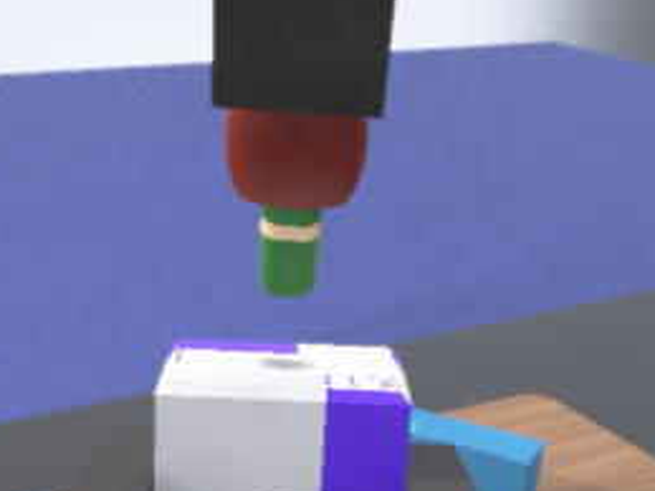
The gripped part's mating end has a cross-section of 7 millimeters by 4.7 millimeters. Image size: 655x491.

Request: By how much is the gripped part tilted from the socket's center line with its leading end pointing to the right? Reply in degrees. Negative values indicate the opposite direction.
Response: -1

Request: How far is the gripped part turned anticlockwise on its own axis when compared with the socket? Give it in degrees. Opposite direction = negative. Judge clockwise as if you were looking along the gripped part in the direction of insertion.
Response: -1

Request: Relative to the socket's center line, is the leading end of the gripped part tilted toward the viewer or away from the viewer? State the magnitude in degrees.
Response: 22° away

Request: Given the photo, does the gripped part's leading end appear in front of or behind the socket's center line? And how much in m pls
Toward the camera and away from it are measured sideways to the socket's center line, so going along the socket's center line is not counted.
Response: 0.0053 m behind

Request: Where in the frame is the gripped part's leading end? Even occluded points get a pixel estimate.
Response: [287, 287]

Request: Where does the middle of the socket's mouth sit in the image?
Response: [291, 363]

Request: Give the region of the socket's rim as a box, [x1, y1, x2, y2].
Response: [261, 357, 321, 369]

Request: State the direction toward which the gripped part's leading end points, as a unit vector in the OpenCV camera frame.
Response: [-0.05, 0.73, 0.68]

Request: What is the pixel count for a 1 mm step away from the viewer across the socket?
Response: 2.2

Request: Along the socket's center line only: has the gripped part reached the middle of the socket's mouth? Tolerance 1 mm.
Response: no

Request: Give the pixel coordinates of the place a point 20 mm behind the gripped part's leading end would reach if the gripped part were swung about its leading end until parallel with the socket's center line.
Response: [294, 117]

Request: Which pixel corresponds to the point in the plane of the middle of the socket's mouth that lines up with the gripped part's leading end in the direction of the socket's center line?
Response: [284, 351]

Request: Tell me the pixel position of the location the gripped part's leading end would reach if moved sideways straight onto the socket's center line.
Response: [294, 297]
